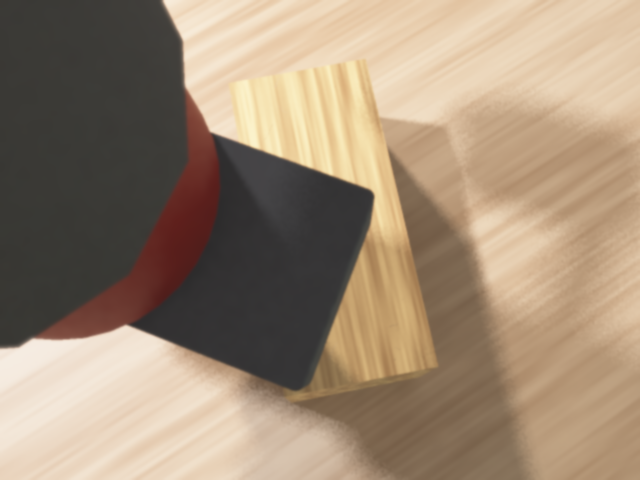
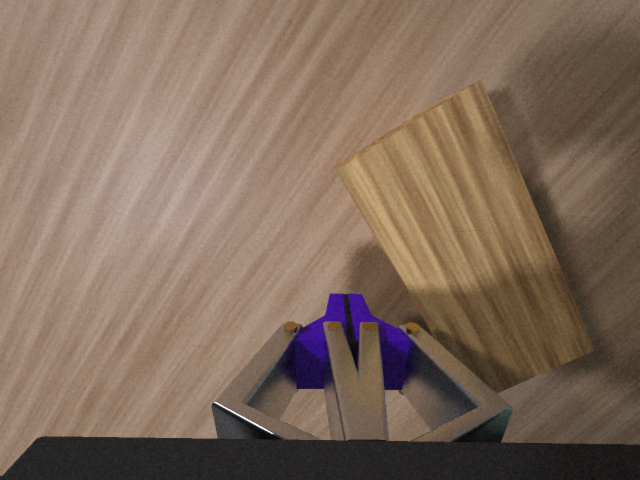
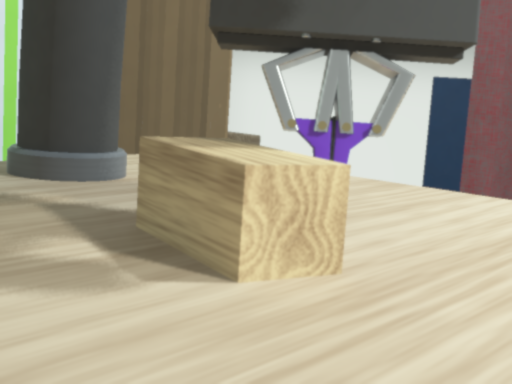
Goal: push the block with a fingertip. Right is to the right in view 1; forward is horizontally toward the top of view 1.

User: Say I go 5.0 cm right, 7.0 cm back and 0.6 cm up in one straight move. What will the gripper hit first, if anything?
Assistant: The block
